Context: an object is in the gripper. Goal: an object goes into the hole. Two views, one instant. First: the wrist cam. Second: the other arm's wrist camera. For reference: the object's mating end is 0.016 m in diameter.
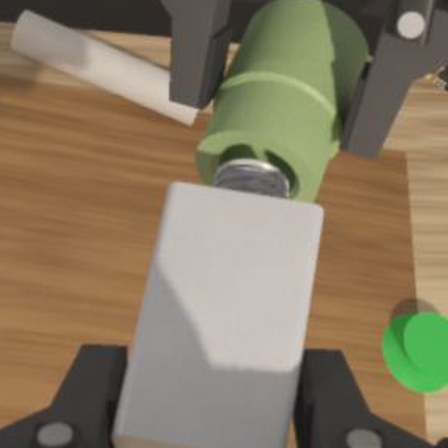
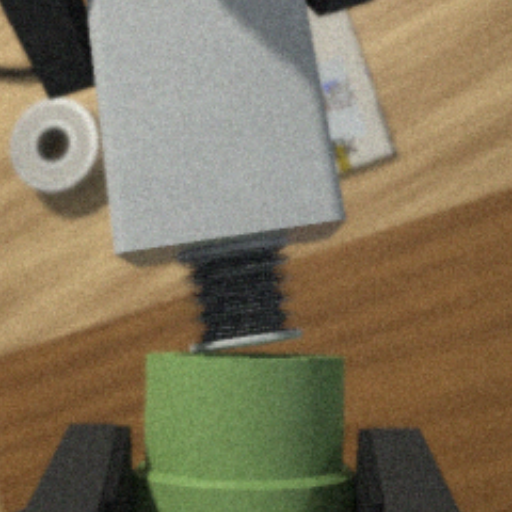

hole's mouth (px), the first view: (254, 176)
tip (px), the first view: (251, 181)
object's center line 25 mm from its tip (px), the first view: (232, 285)
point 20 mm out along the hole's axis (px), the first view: (223, 253)
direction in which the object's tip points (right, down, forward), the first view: [0.17, -0.83, 0.53]
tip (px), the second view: (247, 345)
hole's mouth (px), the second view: (245, 355)
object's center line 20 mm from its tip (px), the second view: (225, 199)
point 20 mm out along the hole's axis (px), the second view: (247, 206)
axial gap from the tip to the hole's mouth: 1.3 mm
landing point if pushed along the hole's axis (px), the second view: (247, 355)
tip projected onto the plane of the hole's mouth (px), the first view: (253, 176)
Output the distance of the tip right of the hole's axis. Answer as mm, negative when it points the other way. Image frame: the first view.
-0.2
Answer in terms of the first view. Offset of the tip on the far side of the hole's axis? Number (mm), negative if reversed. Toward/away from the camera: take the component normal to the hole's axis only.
0.2
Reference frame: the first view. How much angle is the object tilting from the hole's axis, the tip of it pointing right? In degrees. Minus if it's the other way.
-9.3
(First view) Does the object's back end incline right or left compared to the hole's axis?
right
